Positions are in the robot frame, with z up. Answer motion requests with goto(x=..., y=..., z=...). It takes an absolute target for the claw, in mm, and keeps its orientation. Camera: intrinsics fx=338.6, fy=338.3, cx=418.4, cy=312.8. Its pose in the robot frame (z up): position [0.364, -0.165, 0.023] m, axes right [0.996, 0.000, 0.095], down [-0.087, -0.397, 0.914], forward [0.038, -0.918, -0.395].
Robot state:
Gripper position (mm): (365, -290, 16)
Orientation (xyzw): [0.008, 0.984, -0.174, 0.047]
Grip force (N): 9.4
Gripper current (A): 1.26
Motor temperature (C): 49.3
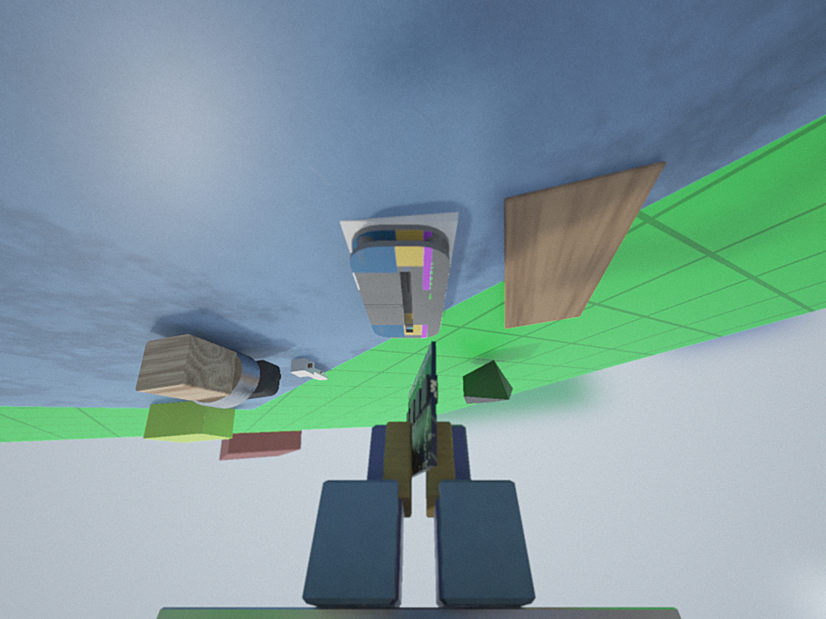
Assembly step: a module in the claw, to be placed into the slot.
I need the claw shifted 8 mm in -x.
goto(x=357, y=-290, z=16)
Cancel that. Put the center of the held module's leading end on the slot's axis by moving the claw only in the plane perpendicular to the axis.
goto(x=360, y=-291, z=16)
